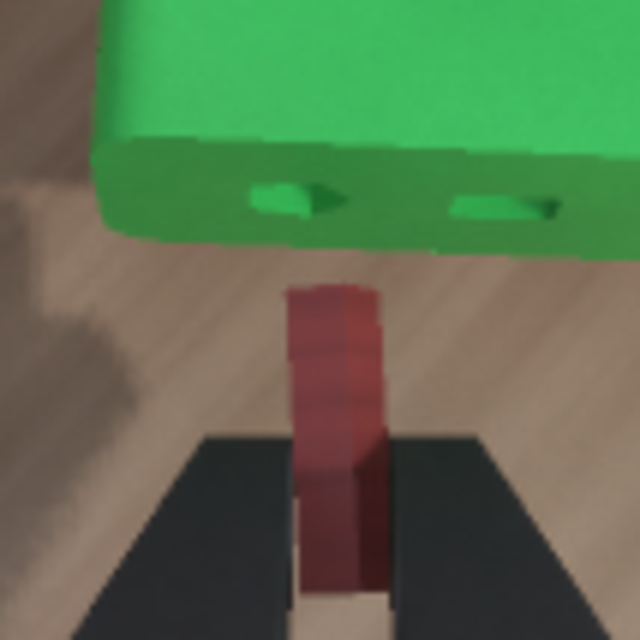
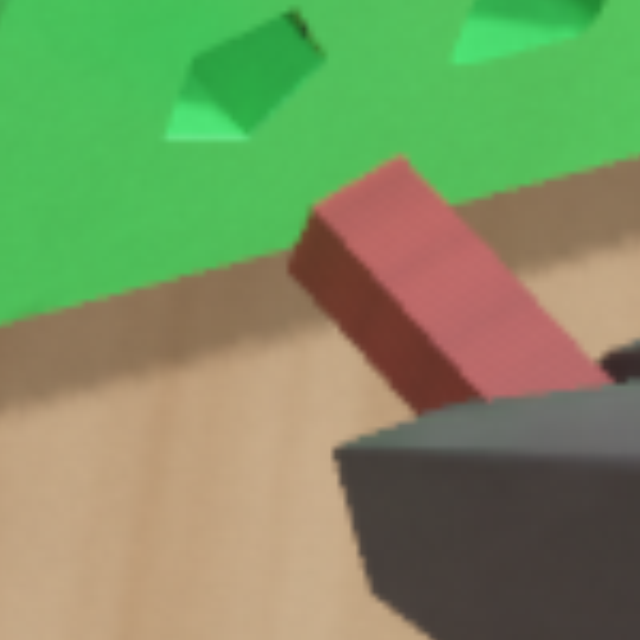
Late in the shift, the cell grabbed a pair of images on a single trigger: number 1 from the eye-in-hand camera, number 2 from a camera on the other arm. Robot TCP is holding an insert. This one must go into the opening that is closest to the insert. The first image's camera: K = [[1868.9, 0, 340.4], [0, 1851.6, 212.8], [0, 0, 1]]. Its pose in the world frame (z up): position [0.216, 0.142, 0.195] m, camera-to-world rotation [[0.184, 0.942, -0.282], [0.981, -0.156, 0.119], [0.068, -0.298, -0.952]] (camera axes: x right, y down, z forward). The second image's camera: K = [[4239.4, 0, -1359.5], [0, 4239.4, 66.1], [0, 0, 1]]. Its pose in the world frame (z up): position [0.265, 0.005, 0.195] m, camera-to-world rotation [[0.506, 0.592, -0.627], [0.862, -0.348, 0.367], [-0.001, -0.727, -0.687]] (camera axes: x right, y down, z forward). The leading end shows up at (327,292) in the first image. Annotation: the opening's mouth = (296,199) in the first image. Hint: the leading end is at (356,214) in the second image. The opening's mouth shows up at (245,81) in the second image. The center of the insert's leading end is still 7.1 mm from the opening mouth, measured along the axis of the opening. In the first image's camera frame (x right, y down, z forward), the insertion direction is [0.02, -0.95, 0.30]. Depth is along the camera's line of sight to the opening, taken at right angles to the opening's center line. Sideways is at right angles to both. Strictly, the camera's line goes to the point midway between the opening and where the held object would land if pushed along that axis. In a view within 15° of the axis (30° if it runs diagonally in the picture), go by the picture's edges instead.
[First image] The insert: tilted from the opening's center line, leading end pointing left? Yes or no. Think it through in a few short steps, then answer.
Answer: Leading end at (327,292)
20 mm back along its center line: (340,523)
If it were straight, that would be at (321,521)
The difference has a component of 18.8 px right
At about 11.92 px/mm, that's 18.8 / 11.92 = 1.6 mm
Its tail end leans asin(1.6 / 20) = 5° that way, so its leading end points left
Answer: Yes

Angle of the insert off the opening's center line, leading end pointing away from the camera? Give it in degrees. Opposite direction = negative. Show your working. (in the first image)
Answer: If it were straight, the insert would be seen about 75° from end-on
It's seen about 80° from end-on
Its tail end leans 80 - 75 = 5° away from the camera, so its leading end points toward the camera
Answer: -5

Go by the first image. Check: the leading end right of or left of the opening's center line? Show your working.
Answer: Leading end at (327,292), opening at (296,199)
Gap along the axis ≈ 7.1 mm
Pushed straight in, it lands at (329,214)
Its miss has a component of 33.4 px right
Scale that way ≈ 11.53 px/mm
Offset = 33.4 / 11.53 = 2.9 mm
Answer: Right

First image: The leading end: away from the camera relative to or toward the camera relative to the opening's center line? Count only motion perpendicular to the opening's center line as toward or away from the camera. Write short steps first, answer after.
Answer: The first image: leading end at (327,292), opening at (296,199)
The second image: leading end at (356,214), opening at (245,81)
Let g be the gap along the axis, d the offset away from the first image's camera, and s the offset to the right in the first image
s ≈ 2.9 mm
In the first image it looks 8.1 mm out along the axis: 0.95 g + 0.31 d = 8.1
In the second image it looks -0.3 mm across the axis (right is positive): -0.61 d + 0.79 s = -0.3
Solving: g = 7.1 mm, d = 4.2 mm
Answer: Away
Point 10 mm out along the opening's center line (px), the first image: (293,311)
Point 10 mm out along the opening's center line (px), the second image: (359,211)
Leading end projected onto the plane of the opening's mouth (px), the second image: (276,123)

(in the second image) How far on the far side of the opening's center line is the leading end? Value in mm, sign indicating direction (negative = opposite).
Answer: 5.0
